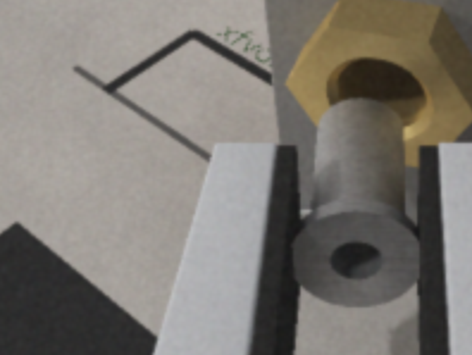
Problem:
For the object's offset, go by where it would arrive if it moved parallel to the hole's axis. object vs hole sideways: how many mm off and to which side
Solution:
0.6 mm, left
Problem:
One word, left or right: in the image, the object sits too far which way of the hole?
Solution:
left
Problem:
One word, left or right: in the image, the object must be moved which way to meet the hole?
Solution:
right
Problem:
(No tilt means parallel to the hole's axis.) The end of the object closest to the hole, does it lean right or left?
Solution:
It leans left.
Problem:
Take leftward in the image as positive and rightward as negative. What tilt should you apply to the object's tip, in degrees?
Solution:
-12.8°
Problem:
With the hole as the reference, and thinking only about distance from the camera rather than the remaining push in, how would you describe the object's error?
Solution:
Further from the camera than the target
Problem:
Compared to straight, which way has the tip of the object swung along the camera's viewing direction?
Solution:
Away from the camera
